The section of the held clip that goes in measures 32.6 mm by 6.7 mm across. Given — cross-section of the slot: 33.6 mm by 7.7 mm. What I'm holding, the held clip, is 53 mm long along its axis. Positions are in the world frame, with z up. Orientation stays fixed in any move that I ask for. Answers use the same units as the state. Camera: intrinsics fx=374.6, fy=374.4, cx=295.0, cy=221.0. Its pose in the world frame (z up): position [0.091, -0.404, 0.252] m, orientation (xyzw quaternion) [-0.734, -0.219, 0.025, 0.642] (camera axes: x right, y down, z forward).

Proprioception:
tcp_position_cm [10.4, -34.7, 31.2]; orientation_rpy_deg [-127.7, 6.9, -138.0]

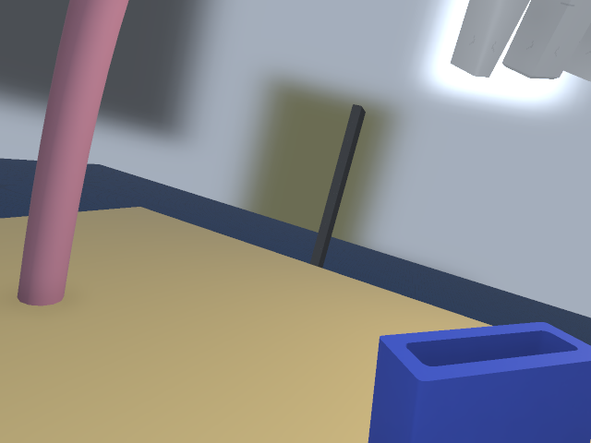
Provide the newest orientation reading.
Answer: [-127.7, 6.9, -138.0]
